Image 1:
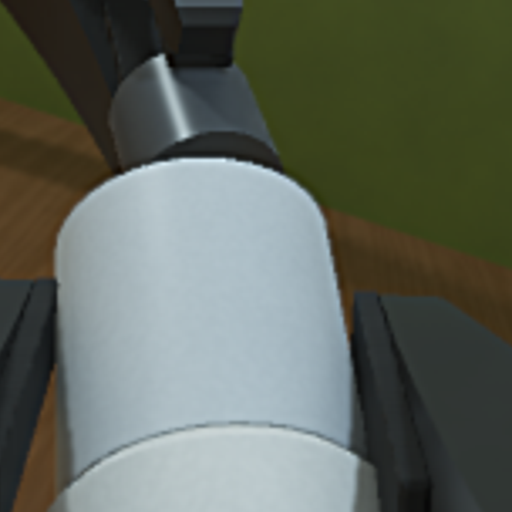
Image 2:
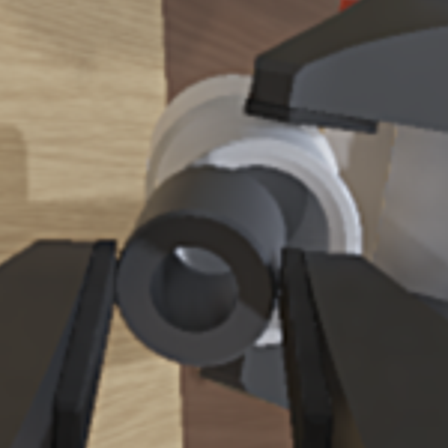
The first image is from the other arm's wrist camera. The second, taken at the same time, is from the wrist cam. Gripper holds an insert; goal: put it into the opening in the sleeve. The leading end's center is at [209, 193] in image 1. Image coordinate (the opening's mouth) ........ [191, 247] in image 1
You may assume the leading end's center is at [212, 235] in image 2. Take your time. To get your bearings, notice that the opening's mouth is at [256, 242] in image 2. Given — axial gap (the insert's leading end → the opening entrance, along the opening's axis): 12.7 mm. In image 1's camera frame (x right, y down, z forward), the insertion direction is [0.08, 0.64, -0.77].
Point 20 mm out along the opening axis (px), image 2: [270, 291]
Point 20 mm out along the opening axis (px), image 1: [177, 102]
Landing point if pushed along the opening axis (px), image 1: [220, 289]
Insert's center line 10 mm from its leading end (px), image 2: [200, 269]
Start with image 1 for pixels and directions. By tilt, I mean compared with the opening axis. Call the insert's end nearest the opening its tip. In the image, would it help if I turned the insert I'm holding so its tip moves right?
No
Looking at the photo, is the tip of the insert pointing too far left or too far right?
It's pointing too far right.
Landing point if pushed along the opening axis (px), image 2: [208, 209]
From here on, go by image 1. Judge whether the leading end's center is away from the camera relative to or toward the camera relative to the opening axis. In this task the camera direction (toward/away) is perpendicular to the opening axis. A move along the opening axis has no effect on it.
Away
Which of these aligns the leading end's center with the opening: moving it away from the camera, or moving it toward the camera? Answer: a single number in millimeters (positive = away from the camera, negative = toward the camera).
-7.0
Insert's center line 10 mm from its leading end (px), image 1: [190, 136]
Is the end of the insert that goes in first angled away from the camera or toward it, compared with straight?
toward
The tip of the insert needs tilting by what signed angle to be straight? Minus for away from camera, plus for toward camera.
-7°
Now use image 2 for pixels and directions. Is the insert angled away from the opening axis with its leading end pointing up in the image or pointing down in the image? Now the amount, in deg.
6° up
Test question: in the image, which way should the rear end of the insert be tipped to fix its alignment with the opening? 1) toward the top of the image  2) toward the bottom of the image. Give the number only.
1
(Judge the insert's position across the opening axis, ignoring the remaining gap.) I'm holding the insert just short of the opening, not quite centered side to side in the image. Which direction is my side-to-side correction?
Rightward.
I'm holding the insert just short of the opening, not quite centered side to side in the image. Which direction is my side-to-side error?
Leftward.
